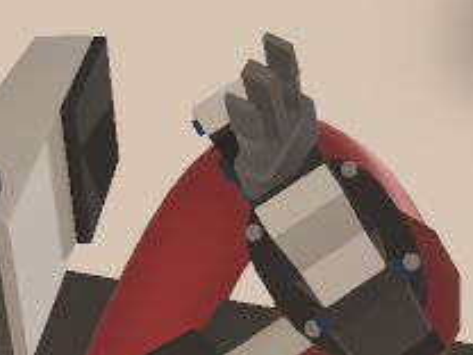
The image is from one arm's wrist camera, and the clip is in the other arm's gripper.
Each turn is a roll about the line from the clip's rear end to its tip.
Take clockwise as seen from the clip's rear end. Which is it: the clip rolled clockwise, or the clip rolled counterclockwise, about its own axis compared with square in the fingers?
clockwise

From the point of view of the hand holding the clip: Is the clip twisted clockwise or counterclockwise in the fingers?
clockwise
